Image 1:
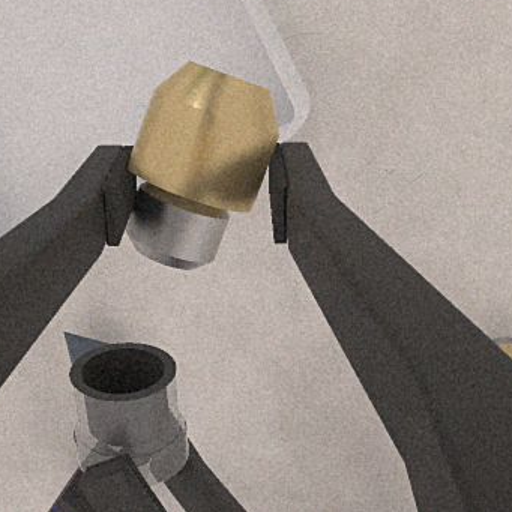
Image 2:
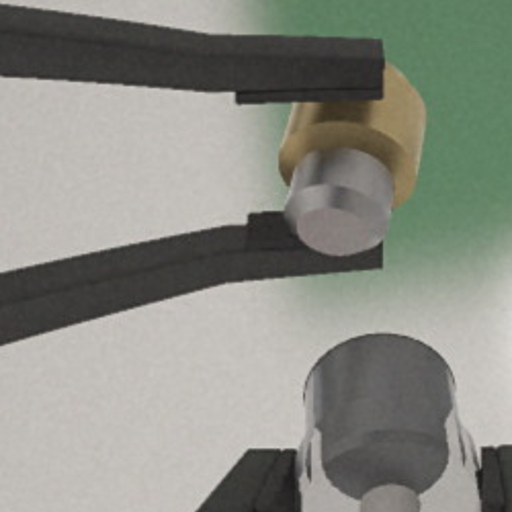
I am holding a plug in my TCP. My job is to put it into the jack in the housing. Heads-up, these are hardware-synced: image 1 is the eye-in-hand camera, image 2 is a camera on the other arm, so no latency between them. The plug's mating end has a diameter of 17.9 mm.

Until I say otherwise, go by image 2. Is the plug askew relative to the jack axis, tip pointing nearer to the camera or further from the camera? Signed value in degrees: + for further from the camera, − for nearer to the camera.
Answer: 21

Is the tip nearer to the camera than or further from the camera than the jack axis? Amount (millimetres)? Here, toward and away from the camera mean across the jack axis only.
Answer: Nearer, 11.8 mm

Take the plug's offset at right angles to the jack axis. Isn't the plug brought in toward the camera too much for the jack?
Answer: Yes

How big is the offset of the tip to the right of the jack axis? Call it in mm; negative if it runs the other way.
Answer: -5.9

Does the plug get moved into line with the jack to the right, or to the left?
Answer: right

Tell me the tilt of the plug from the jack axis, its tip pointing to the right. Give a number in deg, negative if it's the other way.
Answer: -11

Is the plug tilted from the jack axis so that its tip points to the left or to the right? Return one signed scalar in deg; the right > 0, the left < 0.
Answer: -11
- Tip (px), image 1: (165, 256)
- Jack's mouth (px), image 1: (122, 370)
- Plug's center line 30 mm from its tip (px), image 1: (218, 106)
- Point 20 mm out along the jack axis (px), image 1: (114, 287)
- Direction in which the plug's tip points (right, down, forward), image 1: [-0.34, 0.94, 0.06]
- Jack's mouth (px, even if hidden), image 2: (379, 395)
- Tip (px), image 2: (333, 232)
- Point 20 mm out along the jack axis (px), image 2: (373, 321)
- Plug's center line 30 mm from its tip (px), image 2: (361, 109)
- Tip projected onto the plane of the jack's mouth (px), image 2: (335, 334)
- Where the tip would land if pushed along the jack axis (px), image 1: (174, 387)

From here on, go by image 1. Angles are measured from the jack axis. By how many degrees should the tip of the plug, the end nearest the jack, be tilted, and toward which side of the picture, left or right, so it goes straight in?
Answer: 22° to the right

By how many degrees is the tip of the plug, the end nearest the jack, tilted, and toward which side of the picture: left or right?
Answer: 22° to the left
